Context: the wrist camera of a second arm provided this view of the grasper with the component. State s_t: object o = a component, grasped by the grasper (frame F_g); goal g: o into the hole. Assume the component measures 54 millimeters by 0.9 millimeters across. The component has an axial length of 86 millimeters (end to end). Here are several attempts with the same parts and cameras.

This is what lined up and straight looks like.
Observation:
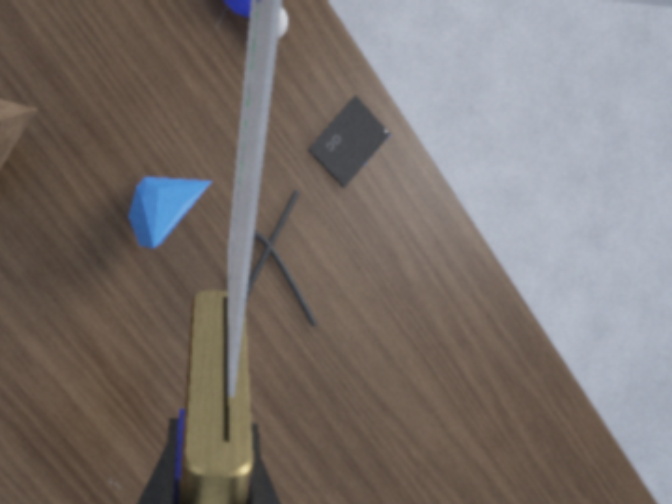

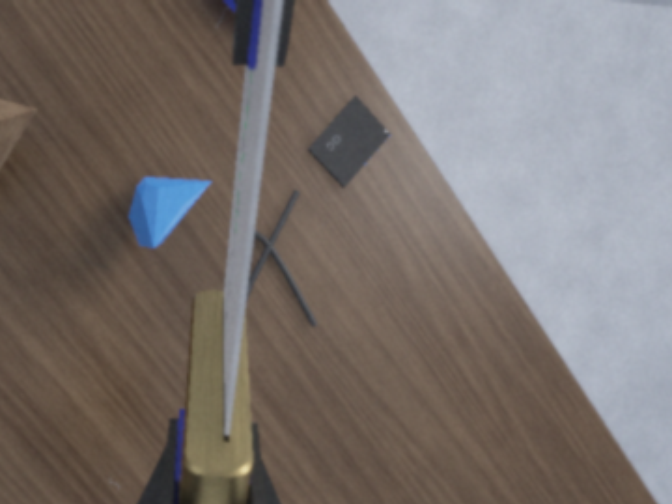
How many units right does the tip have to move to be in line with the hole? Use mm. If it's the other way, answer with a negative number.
0.0

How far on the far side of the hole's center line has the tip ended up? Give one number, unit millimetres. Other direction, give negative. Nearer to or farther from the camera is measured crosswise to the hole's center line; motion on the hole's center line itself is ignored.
-0.1

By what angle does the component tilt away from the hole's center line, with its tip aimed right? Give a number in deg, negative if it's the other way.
0

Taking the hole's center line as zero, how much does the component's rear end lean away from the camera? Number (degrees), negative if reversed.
0

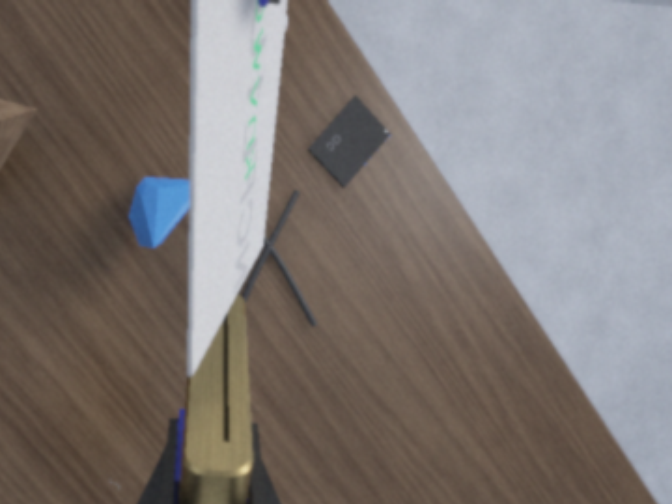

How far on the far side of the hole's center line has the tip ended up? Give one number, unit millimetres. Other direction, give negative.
7.8

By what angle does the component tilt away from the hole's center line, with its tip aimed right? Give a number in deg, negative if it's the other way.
2

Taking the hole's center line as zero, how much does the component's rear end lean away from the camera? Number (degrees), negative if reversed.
-3

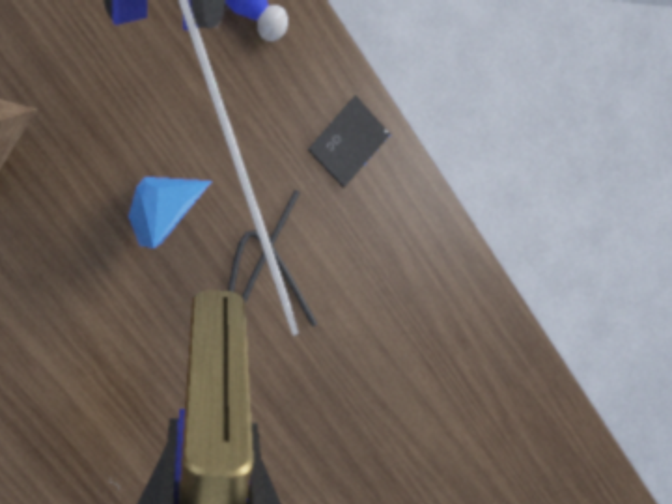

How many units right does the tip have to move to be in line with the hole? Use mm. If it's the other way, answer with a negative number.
-12.0

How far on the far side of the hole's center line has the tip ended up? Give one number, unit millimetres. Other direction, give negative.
4.4

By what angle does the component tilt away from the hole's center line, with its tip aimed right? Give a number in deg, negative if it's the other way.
27

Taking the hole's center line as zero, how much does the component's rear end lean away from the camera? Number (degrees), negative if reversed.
21

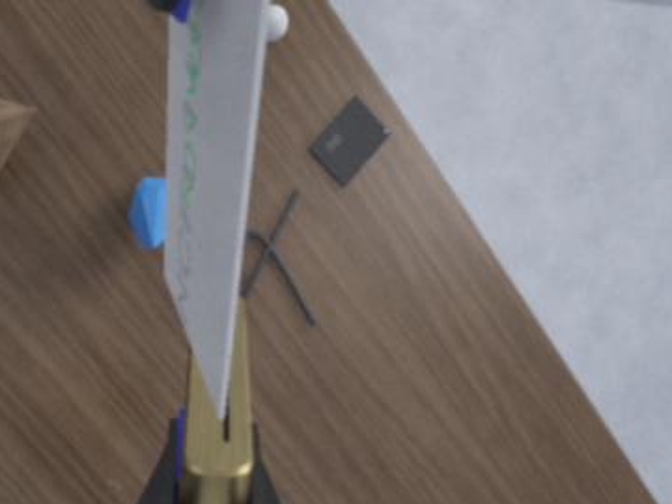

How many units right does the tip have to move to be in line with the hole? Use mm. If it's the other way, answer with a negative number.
8.2

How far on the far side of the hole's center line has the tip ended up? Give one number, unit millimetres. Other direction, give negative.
-4.1

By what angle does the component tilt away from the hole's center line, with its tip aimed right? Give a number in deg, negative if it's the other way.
0

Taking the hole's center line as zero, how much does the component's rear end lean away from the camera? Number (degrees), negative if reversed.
0

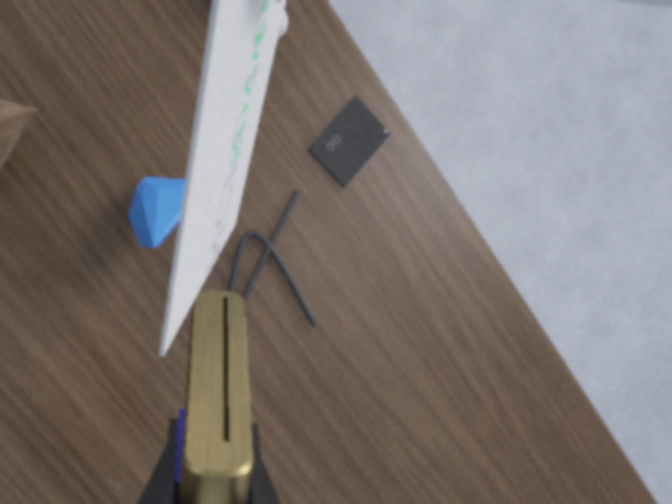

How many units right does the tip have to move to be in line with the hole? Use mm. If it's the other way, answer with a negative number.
6.9

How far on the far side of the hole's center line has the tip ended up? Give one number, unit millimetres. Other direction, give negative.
13.4

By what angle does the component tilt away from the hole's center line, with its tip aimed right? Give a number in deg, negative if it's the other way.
-6

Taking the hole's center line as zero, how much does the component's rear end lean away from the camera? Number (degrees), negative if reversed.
-7

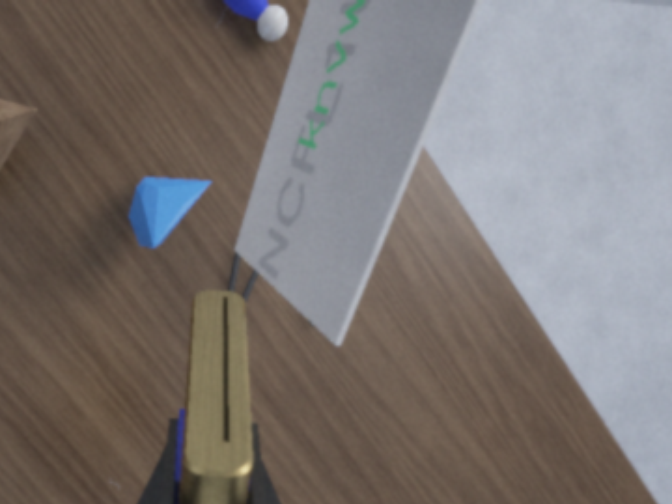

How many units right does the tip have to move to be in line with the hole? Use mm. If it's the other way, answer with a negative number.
-9.0

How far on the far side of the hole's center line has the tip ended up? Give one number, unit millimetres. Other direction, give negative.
-1.6

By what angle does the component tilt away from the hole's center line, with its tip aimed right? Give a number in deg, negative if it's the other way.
-11

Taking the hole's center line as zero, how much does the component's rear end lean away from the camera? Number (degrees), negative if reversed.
15

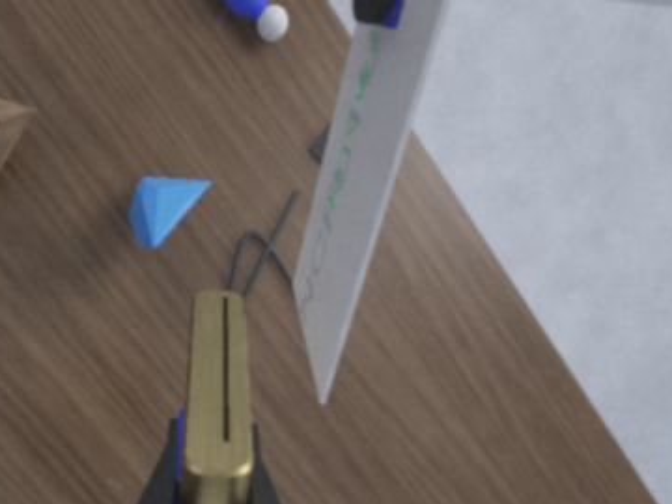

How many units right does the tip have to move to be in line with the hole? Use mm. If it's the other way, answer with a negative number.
-16.5

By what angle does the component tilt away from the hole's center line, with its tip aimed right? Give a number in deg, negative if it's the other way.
-4

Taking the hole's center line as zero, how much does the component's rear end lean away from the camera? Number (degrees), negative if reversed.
7
